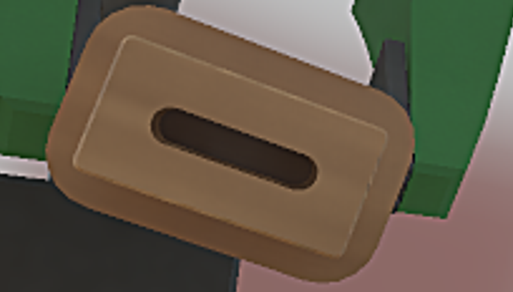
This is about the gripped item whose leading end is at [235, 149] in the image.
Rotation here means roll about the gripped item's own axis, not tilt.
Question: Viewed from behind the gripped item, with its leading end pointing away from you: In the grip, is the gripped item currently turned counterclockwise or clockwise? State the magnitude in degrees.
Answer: 12 degrees counterclockwise
